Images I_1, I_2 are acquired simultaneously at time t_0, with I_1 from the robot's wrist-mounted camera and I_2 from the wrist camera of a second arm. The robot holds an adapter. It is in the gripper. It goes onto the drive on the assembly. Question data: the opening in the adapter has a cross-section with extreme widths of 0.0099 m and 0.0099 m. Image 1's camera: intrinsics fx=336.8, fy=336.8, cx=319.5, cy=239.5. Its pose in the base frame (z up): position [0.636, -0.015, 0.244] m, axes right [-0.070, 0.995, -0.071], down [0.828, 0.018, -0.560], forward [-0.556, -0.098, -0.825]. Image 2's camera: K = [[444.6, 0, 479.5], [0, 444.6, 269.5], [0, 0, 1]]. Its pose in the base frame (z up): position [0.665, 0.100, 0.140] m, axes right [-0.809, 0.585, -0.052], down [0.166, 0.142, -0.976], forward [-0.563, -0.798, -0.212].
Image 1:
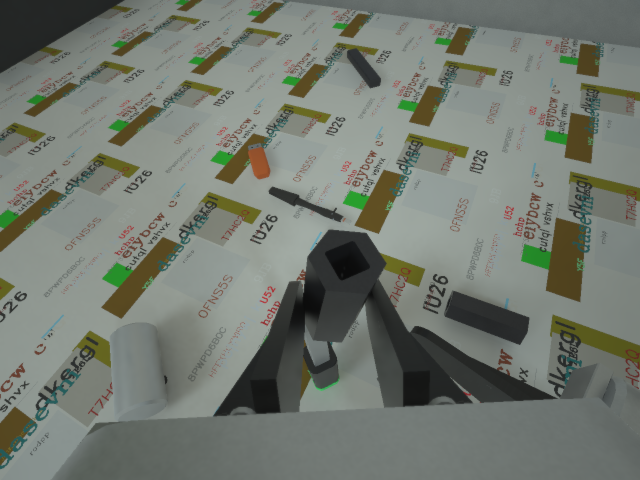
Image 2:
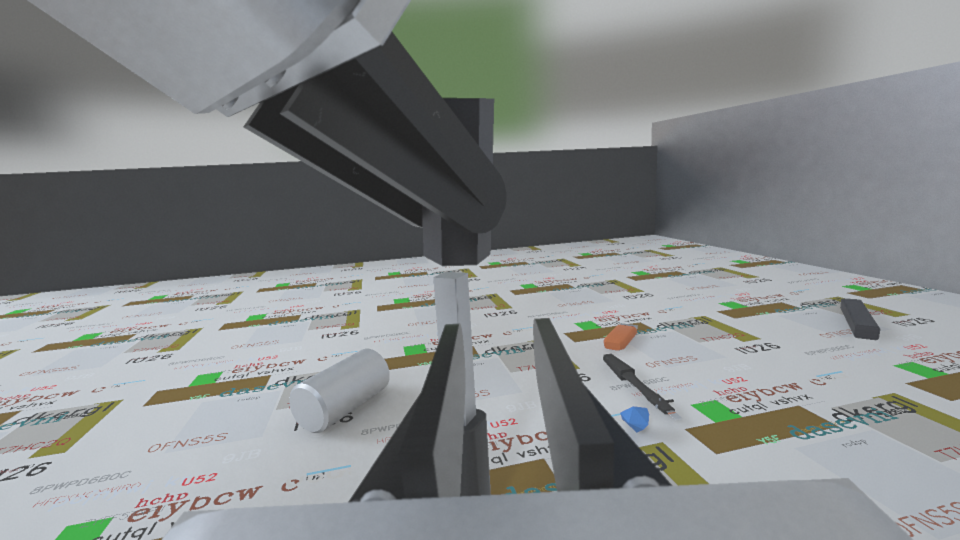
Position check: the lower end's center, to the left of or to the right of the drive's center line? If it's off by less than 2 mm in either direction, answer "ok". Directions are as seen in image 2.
Right
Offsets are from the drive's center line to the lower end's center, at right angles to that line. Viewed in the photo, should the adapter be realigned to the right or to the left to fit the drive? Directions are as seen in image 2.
Left
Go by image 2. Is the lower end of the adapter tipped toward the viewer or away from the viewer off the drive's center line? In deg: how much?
9° away
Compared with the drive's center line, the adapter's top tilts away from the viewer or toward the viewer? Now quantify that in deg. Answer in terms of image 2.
9° toward
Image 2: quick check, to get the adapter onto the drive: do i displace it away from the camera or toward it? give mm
away from the camera, 8.3 mm
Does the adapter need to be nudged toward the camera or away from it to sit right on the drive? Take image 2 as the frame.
Away from it
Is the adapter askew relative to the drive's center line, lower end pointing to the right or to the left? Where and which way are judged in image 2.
Left
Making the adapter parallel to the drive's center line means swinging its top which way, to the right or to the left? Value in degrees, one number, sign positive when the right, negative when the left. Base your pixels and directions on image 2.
-3
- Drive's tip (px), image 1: (309, 319)
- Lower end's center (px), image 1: (328, 317)
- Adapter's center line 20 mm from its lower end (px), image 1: (334, 299)
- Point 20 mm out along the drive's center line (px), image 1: (304, 300)
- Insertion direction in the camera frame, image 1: [0.07, 0.56, 0.83]
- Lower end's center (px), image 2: (457, 256)
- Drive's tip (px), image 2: (450, 275)
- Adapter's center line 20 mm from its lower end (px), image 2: (457, 197)
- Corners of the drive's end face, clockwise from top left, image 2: (432, 277), (446, 271), (468, 272), (455, 279)
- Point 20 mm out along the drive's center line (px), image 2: (446, 219)
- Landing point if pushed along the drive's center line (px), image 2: (459, 280)
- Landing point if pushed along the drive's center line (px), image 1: (329, 324)
